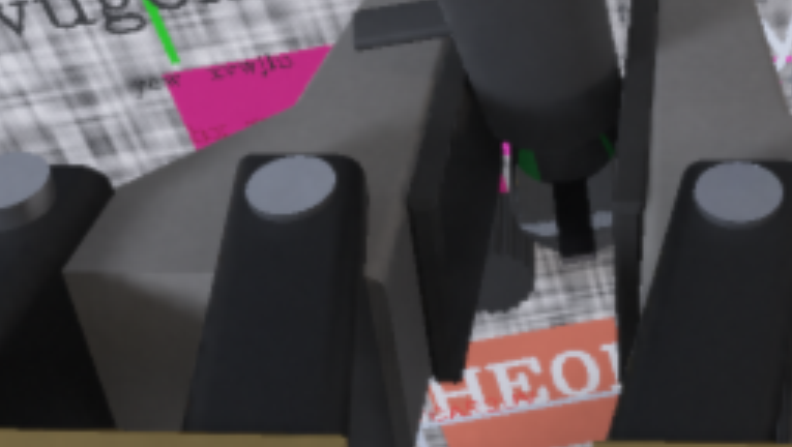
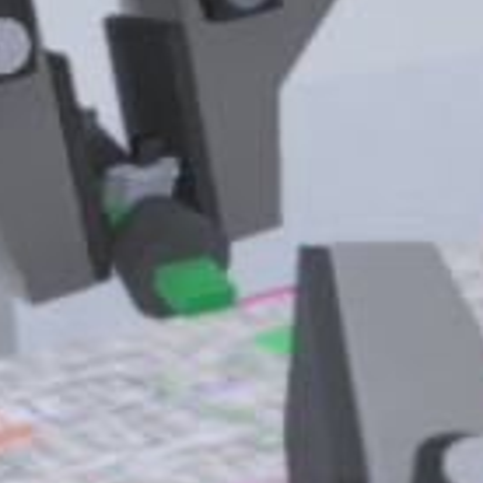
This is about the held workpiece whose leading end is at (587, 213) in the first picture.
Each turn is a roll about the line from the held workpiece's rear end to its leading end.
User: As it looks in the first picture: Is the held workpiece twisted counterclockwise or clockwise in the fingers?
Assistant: counterclockwise
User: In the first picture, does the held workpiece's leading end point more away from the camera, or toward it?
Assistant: away
